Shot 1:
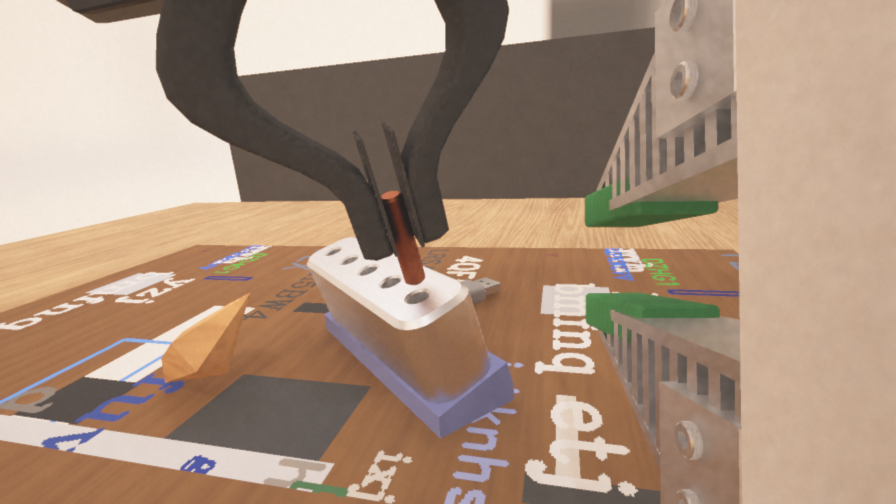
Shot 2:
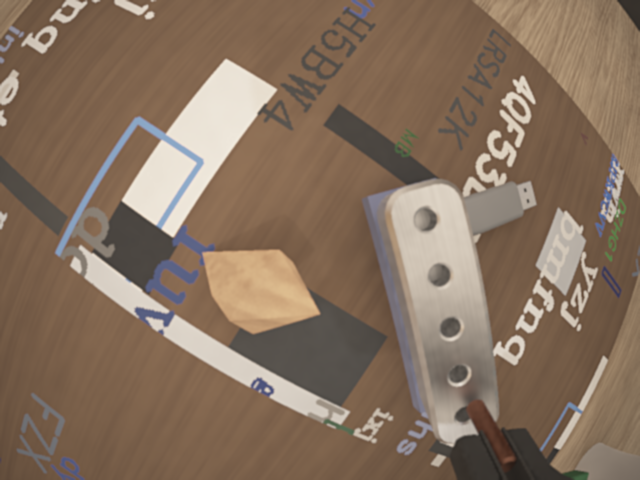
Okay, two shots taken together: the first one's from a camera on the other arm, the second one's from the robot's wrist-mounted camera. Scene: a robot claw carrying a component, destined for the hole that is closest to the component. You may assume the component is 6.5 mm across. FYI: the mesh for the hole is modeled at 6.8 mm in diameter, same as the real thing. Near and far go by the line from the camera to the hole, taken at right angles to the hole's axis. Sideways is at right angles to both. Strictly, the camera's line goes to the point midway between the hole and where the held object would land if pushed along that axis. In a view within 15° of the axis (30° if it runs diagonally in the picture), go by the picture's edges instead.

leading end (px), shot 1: (415, 280)
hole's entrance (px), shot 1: (417, 296)
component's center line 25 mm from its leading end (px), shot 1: (393, 207)
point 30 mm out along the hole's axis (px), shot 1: (381, 201)
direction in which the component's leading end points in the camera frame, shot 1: [0.20, 0.83, 0.53]
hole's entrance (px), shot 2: (465, 415)
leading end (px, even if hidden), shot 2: (474, 405)
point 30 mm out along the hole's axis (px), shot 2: (495, 471)
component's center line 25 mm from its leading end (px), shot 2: (502, 457)
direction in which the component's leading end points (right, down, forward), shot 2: [0.04, -0.20, 0.98]
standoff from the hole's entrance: 2.1 mm
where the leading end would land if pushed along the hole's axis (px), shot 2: (472, 402)
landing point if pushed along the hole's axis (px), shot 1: (417, 286)
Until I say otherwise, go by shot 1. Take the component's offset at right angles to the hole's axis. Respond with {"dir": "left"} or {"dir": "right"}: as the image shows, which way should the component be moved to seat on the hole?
{"dir": "left"}
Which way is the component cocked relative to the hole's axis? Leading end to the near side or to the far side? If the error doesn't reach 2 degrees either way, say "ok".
far side
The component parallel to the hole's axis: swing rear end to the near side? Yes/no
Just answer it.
no
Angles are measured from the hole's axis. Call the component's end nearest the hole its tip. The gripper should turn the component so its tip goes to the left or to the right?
So the tip goes to the right.
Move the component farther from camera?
No
